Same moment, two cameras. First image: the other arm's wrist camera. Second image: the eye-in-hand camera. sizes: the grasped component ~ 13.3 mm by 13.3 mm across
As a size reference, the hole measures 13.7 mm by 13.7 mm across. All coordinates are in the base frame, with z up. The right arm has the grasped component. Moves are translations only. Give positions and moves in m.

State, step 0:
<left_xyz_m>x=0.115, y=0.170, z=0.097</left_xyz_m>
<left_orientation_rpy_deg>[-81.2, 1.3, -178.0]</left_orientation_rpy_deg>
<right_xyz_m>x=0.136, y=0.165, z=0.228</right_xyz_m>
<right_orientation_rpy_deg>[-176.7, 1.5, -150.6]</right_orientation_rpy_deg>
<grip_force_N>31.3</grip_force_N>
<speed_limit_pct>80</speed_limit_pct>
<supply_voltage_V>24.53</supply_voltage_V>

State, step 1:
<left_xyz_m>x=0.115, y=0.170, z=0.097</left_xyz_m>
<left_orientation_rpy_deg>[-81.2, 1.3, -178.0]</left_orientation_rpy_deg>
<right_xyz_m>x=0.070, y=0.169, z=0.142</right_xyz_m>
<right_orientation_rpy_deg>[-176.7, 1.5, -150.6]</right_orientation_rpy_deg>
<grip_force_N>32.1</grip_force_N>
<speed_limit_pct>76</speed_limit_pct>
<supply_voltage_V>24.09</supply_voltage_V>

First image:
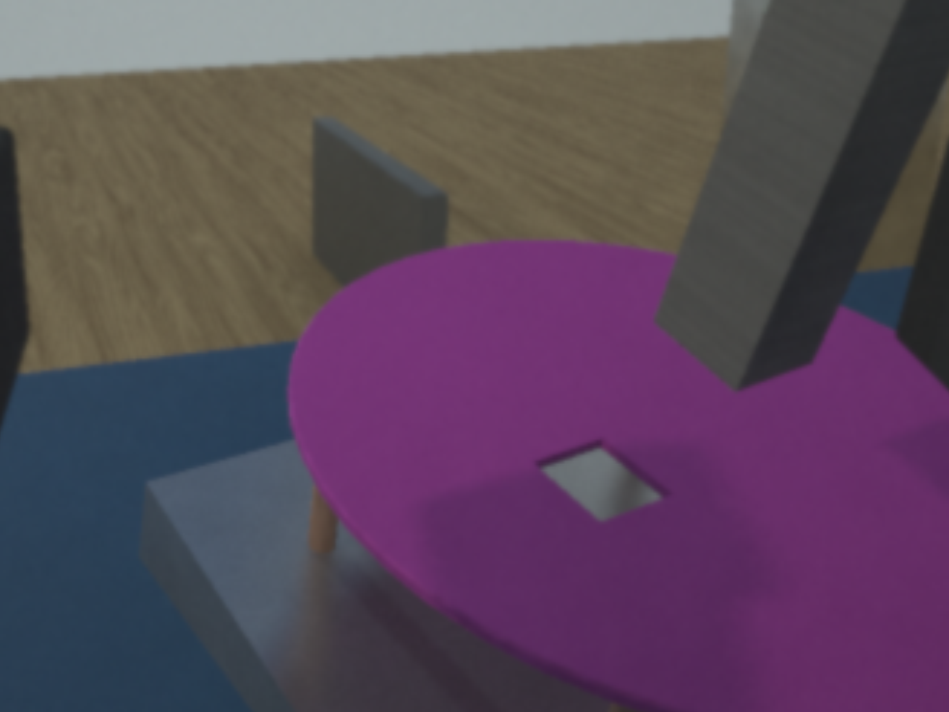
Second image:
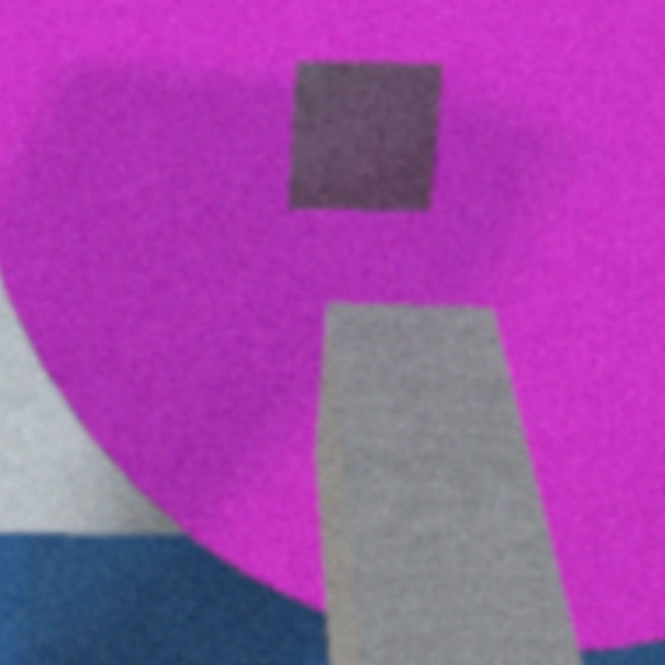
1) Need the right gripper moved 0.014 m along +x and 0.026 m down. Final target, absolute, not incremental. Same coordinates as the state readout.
x=0.084, y=0.169, z=0.116
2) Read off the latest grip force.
32.1 N
